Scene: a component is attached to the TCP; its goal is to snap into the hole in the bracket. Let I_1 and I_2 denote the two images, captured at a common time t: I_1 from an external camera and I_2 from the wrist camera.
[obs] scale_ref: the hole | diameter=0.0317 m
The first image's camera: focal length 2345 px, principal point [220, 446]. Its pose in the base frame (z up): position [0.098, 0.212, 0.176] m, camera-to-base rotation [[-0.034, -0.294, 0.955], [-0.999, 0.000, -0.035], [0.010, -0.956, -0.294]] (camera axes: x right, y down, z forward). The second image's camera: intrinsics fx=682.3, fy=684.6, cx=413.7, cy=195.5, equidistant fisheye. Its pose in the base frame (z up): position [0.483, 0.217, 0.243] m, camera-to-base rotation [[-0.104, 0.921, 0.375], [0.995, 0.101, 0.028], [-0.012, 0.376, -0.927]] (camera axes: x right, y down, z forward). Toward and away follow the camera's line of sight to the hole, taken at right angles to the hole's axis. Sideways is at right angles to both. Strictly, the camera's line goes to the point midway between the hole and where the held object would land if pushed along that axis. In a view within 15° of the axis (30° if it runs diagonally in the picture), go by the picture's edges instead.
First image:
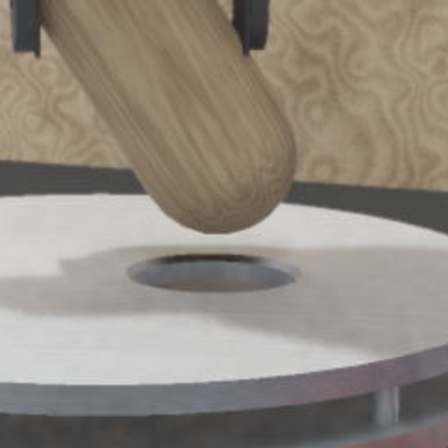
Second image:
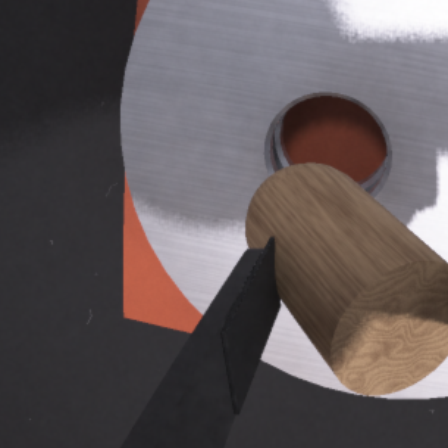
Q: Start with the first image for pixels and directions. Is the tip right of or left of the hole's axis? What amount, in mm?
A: Right, 8.8 mm
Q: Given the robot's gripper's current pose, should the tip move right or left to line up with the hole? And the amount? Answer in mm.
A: Left, 8.8 mm
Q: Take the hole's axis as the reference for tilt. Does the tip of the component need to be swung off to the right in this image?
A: No.
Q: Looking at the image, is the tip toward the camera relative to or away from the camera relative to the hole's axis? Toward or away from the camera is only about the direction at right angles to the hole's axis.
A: Away
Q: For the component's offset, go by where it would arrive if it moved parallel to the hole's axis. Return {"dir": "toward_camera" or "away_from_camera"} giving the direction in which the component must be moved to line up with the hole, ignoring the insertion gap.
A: {"dir": "toward_camera"}
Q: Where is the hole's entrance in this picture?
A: [213, 272]
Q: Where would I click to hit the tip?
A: [259, 220]
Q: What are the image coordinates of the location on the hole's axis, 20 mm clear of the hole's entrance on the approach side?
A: [214, 170]
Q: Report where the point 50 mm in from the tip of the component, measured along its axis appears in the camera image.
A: [122, 2]
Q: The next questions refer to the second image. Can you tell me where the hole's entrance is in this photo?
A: [327, 155]
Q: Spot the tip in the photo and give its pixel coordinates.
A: [285, 201]
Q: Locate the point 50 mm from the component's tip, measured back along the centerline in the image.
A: [378, 303]
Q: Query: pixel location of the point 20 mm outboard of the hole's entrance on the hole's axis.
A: [316, 182]
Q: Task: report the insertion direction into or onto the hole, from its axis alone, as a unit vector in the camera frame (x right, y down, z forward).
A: [0.01, -0.38, 0.93]
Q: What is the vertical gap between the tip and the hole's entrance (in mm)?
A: 8.0 mm
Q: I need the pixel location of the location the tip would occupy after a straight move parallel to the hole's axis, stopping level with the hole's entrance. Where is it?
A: [291, 189]
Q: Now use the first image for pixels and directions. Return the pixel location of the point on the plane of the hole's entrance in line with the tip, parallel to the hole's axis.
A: [258, 260]
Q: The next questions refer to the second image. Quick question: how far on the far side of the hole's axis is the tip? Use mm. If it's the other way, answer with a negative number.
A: 13.2
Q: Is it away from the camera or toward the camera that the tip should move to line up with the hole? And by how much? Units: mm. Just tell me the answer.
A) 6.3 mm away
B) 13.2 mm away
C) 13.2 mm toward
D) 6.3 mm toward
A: C
